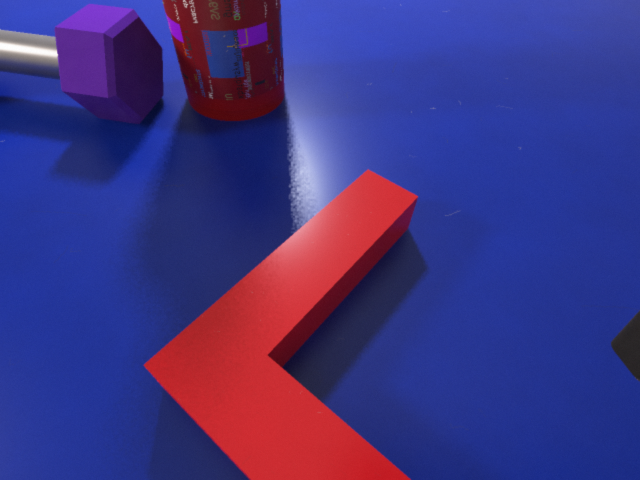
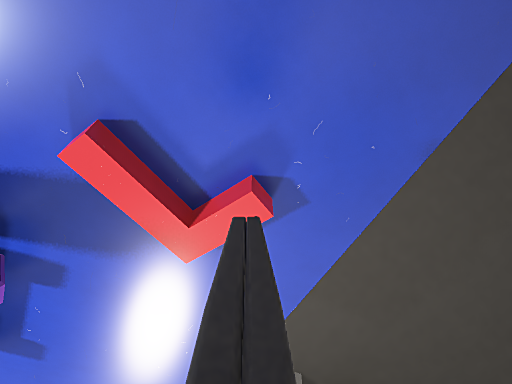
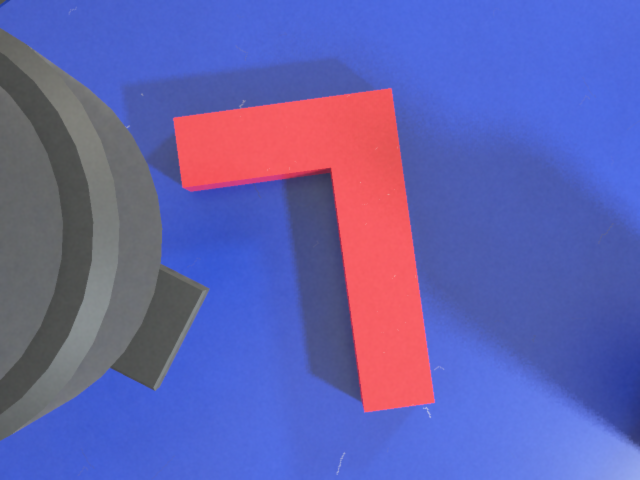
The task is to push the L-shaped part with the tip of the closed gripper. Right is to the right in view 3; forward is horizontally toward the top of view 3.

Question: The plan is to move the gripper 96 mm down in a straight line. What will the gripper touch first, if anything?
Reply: The table
